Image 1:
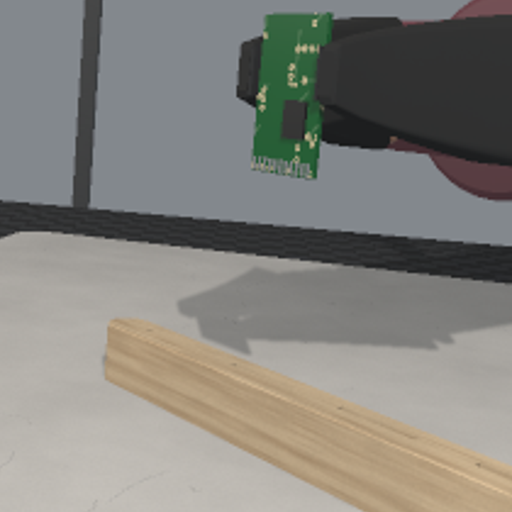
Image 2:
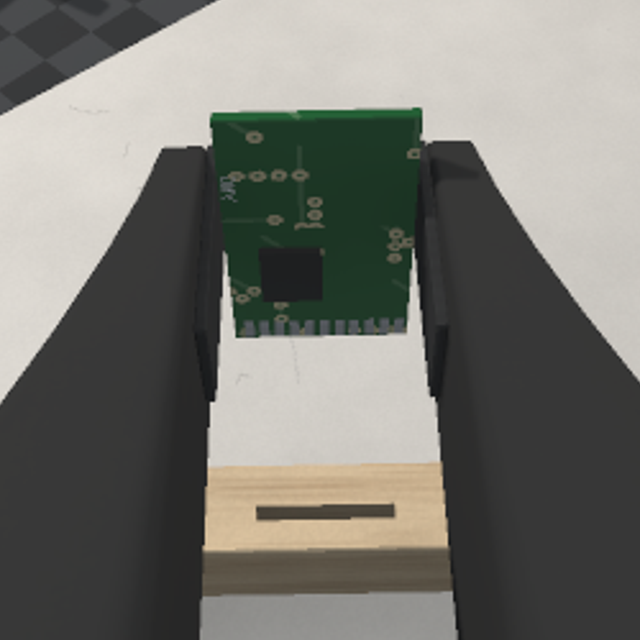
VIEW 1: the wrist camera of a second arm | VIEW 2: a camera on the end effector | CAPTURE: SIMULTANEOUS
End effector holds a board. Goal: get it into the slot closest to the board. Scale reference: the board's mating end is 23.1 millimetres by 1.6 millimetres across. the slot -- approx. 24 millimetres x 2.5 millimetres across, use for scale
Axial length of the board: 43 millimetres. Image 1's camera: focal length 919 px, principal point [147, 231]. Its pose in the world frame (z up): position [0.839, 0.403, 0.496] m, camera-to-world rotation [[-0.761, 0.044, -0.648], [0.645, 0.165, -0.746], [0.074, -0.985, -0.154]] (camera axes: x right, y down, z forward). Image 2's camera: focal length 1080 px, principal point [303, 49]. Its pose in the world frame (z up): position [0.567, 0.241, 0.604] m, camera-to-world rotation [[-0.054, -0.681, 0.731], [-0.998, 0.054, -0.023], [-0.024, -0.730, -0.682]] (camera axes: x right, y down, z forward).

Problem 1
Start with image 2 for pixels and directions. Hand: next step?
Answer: It's lined up and straight, so slide it straight in.
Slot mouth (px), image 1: [262, 375]
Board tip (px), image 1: [282, 174]
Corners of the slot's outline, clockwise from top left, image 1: [229, 364], [236, 362], [296, 387], [290, 388]
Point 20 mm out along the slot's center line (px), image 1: [268, 306]
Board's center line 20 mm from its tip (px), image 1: [289, 100]
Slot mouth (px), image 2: [325, 512]
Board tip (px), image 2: [321, 331]
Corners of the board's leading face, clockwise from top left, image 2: [236, 328], [405, 324], [406, 335], [236, 338]
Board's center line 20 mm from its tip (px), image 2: [319, 242]
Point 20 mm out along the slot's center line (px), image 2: [324, 457]
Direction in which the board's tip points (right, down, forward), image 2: [0.02, 0.73, 0.68]
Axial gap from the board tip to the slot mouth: 56.8 mm
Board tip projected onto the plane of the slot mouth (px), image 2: [325, 514]
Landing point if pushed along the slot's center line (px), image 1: [263, 375]
